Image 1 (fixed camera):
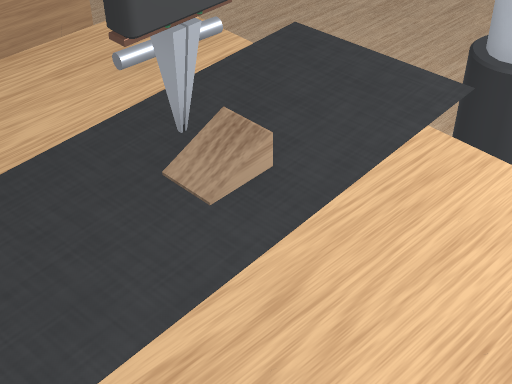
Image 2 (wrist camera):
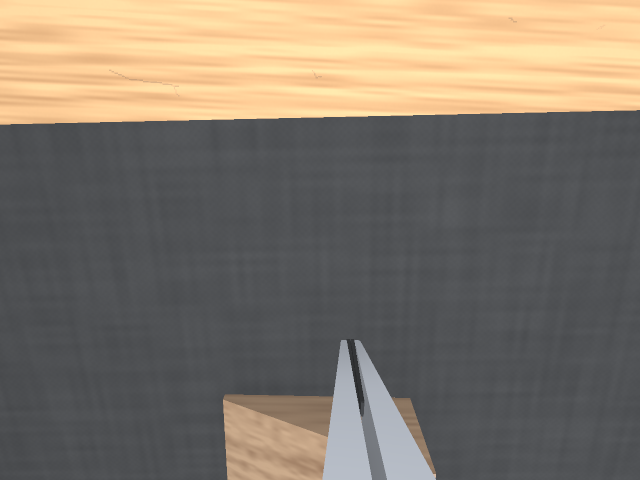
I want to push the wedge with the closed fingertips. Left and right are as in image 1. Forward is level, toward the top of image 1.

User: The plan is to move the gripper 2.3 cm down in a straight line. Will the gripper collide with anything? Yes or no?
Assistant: Yes
